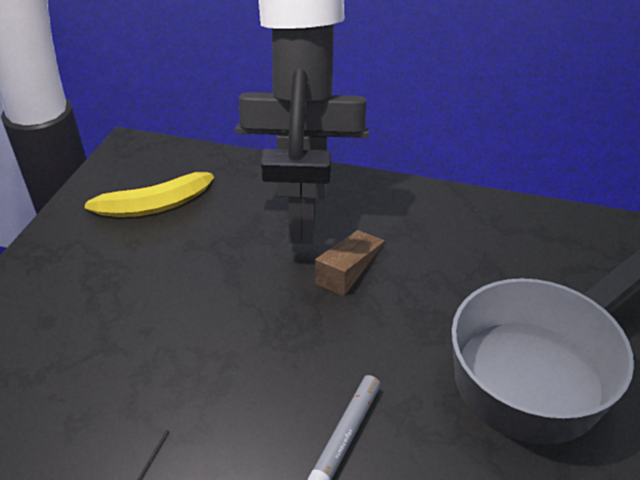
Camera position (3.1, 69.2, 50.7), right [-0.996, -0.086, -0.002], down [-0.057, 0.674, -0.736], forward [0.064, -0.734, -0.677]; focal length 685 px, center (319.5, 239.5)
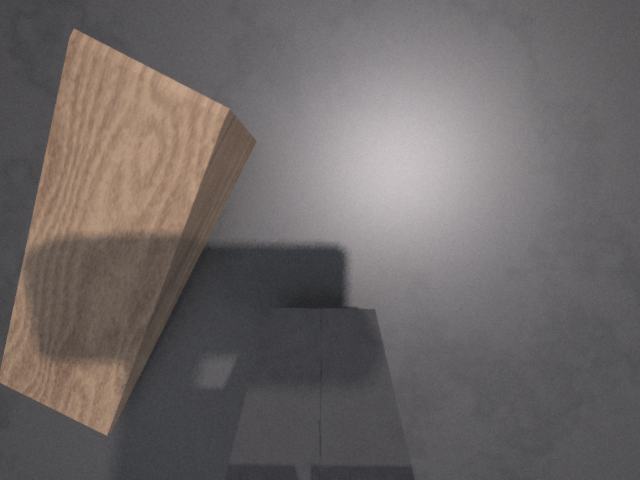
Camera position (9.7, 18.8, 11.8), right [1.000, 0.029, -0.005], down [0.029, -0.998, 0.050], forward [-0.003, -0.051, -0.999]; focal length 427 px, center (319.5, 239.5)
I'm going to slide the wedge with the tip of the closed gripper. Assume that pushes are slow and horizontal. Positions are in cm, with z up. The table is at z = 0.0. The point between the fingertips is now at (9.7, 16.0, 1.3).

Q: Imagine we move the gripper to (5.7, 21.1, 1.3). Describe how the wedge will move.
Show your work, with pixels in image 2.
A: The push goes from (321, 330) to (161, 122).
In image 2, it goes mostly up.
The center of mass is at (130, 220).
The push's line passes right of the center of mass.
Pushing up, right of the center of mass, turns it counterclockwise.
Answer: It slides, and turns counterclockwise by about 35° (seen from above).

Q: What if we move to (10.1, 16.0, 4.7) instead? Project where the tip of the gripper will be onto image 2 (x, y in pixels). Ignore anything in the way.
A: (342, 383)
